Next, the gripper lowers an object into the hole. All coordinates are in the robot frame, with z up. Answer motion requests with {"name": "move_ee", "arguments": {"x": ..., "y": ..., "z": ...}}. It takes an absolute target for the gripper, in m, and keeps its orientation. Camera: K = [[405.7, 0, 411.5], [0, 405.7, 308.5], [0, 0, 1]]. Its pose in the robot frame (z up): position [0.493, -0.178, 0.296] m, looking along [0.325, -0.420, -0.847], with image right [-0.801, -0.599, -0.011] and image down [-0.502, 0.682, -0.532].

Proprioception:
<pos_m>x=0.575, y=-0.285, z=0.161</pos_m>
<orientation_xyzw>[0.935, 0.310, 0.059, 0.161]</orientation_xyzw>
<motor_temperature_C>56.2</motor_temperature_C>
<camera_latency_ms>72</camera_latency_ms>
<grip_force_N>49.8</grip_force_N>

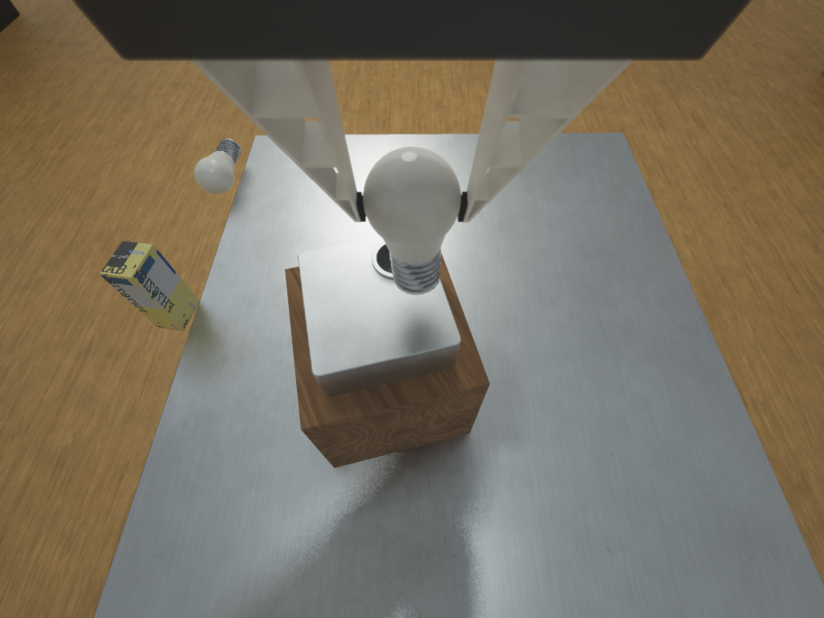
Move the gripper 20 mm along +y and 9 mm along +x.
{"name": "move_ee", "arguments": {"x": 0.584, "y": -0.265, "z": 0.161}}
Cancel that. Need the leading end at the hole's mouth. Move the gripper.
{"name": "move_ee", "arguments": {"x": 0.603, "y": -0.302, "z": 0.141}}
